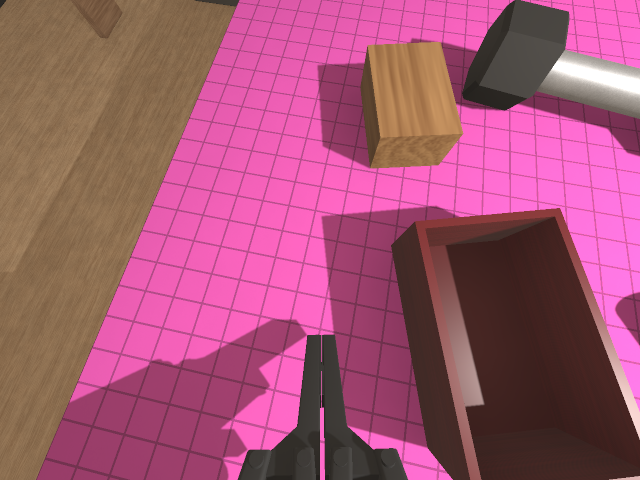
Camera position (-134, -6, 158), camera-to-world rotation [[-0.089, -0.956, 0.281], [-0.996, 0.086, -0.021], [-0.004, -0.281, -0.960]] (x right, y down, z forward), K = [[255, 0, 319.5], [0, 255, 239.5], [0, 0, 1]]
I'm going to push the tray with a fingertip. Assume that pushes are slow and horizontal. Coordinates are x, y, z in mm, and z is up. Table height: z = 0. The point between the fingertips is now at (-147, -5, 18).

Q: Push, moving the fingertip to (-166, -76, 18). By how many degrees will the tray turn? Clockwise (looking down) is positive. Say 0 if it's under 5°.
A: -24

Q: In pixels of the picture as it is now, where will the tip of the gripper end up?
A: (467, 368)

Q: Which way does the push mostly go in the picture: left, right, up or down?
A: right

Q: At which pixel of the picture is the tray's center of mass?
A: (485, 331)

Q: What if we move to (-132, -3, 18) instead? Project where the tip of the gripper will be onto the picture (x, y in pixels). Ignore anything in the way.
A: (316, 312)

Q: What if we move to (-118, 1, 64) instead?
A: (299, 272)
